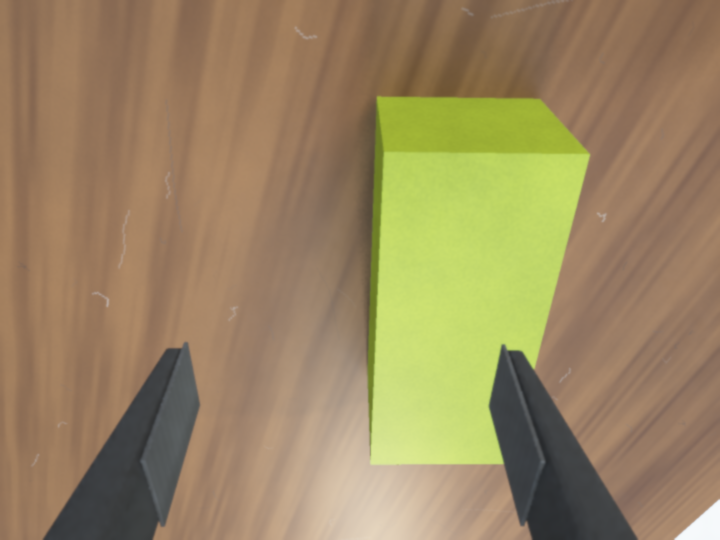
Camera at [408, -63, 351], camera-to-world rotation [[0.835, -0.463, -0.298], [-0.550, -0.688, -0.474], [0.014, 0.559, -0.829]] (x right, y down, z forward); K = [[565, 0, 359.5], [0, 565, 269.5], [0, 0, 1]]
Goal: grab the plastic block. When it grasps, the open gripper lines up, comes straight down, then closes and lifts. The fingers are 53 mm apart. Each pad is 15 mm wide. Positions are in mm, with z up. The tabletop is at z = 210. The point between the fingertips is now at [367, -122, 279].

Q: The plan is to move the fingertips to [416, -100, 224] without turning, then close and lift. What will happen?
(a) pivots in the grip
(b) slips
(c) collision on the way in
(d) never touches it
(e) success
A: d

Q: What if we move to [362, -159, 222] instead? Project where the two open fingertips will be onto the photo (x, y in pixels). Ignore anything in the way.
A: [315, 320] and [495, 322]

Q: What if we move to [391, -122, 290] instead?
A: [300, 360] and [656, 363]

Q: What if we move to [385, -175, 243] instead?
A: [416, 372] and [615, 373]

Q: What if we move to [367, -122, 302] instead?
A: [156, 492] and [529, 492]
